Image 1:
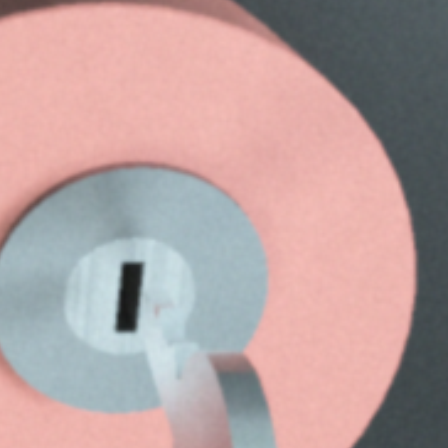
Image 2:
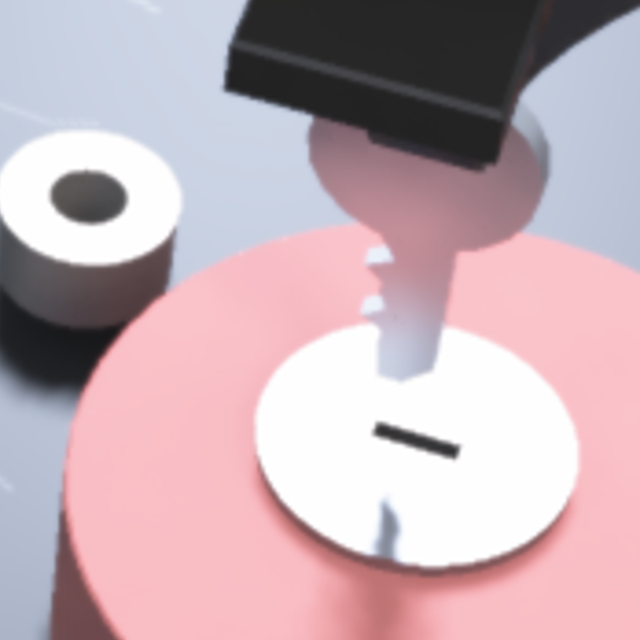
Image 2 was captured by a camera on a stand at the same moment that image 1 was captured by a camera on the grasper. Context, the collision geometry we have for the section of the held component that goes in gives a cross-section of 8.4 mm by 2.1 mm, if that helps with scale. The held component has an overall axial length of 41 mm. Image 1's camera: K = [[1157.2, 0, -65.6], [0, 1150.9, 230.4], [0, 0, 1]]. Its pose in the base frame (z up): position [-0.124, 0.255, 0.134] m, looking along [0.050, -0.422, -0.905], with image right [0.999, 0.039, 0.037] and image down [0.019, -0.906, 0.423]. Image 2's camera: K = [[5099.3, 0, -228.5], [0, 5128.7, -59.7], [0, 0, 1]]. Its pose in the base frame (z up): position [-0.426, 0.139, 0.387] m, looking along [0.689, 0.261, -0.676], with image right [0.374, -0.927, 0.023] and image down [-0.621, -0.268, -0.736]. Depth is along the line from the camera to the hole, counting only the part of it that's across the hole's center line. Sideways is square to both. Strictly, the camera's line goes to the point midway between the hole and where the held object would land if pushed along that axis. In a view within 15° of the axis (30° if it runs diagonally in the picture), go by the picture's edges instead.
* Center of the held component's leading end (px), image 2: (391, 373)
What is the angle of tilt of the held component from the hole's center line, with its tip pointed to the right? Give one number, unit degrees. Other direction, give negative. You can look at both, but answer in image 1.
2
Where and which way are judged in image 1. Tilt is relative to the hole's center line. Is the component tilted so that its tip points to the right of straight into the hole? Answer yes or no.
yes
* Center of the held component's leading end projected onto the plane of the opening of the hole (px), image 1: (140, 268)
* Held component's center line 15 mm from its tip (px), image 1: (182, 381)
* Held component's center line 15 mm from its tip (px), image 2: (409, 267)
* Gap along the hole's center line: 7 mm
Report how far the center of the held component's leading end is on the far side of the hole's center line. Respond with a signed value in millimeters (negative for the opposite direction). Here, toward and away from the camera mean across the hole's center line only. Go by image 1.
-3
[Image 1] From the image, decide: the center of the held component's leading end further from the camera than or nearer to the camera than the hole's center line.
Nearer
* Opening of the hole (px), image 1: (129, 297)
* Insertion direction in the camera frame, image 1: [-0.04, -0.42, 0.91]
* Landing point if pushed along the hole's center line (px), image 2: (383, 424)
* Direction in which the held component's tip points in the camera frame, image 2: [-0.02, 0.71, 0.71]
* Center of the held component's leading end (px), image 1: (154, 300)
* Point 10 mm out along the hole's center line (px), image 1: (148, 344)
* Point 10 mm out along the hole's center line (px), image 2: (427, 369)
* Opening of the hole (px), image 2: (416, 441)
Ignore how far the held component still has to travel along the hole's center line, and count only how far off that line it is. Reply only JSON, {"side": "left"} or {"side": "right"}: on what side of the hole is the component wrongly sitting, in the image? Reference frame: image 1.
{"side": "right"}
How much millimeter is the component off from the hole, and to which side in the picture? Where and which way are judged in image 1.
2 mm to the right
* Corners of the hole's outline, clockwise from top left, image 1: (121, 261), (144, 261), (136, 332), (114, 332)
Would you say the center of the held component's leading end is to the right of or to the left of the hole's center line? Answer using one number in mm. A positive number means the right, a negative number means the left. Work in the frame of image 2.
-3
